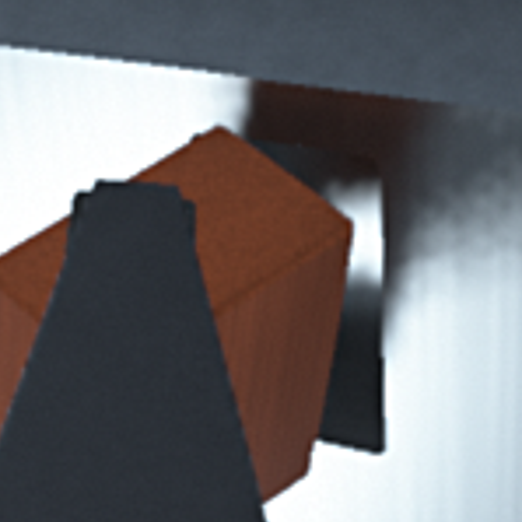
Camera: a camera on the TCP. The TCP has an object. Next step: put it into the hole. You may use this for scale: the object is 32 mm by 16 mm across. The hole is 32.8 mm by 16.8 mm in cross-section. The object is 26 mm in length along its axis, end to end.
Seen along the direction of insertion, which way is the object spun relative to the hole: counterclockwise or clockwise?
It's spun clockwise.
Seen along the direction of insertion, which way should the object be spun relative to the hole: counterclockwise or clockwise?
It should be spun counterclockwise.
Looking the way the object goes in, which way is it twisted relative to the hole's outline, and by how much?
Clockwise, 13°
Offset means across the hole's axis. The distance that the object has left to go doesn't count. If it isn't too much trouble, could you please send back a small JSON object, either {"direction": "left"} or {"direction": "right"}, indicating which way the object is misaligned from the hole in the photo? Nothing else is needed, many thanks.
{"direction": "left"}
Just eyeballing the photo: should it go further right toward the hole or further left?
It should go further right.
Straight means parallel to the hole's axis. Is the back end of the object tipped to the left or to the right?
left
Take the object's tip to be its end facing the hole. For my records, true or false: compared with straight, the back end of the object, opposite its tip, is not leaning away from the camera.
False
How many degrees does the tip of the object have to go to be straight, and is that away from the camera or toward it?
11°, away from the camera
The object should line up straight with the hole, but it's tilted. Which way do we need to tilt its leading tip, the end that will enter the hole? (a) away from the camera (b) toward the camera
a
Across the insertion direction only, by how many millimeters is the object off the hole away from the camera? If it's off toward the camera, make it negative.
-2.1 mm
